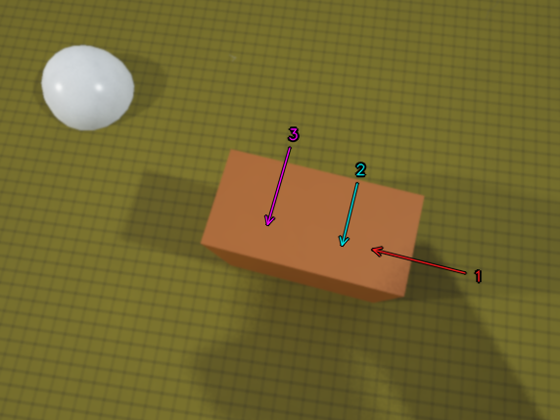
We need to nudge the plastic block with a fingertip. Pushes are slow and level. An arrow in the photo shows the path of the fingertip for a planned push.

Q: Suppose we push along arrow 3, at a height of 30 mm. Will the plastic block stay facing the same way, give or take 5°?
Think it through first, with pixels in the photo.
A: The push goes from (289, 147) to (267, 224).
In the photo, it goes mostly down.
The center of mass is at (311, 236).
The push's line passes left of the center of mass.
Pushing down, left of the center of mass, turns it counterclockwise.
Answer: No
